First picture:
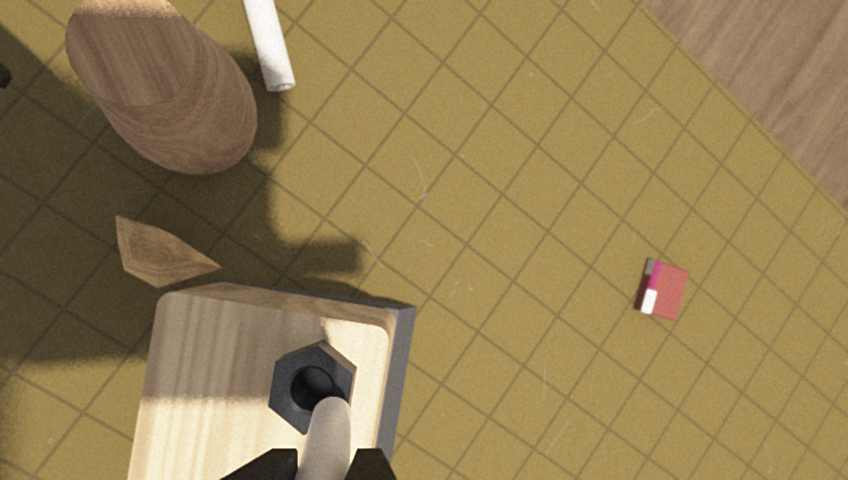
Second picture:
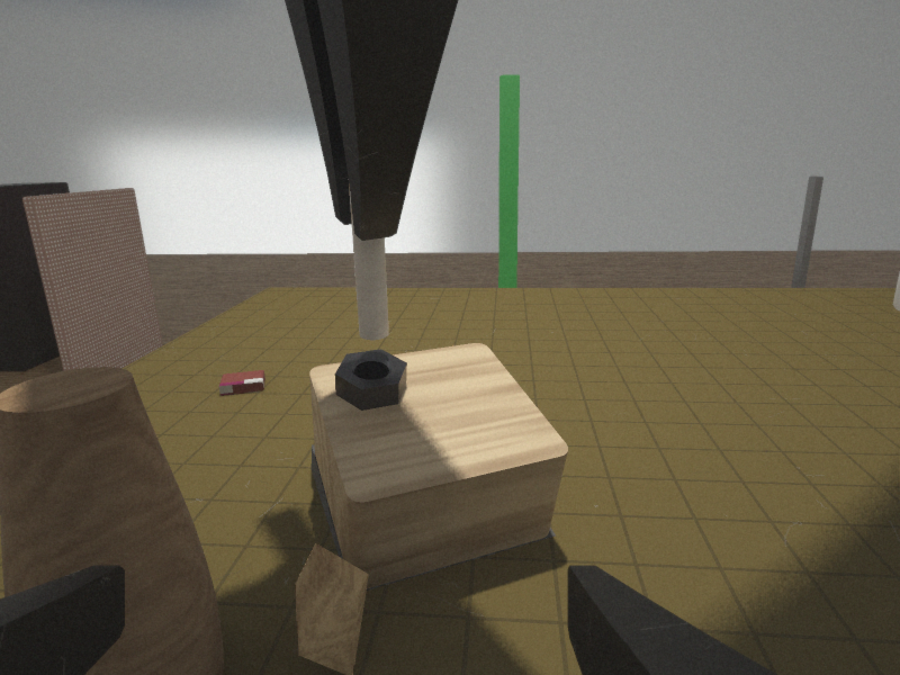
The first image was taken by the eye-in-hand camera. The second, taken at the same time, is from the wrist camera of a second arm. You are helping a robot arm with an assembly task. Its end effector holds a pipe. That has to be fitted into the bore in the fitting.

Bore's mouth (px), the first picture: [310, 390]
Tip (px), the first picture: [332, 416]
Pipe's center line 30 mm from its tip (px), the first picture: [323, 472]
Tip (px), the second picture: [374, 333]
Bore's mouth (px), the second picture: [371, 368]
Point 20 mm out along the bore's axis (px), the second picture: [371, 311]
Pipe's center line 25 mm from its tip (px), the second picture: [369, 256]
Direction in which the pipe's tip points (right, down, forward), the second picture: [0.00, 0.90, 0.43]
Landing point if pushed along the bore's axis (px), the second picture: [374, 354]
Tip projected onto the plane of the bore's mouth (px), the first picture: [337, 406]

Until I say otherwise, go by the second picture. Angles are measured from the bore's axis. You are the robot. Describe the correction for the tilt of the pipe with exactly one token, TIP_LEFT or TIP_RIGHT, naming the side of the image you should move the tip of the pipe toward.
TIP_LEFT

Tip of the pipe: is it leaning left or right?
Right.

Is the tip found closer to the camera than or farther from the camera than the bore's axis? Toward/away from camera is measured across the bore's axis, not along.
Farther

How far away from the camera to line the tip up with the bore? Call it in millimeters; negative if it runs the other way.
-7.8

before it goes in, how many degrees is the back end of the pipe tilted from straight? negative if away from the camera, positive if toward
-6°

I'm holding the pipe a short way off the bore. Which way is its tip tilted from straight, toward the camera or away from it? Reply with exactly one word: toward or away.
toward

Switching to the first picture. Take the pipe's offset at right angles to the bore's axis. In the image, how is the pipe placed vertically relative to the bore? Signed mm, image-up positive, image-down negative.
-3.9 mm

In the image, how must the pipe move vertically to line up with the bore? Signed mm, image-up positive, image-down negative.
+3.9 mm

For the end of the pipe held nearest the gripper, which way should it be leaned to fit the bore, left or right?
left

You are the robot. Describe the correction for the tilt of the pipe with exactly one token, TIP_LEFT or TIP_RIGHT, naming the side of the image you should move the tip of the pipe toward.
TIP_RIGHT
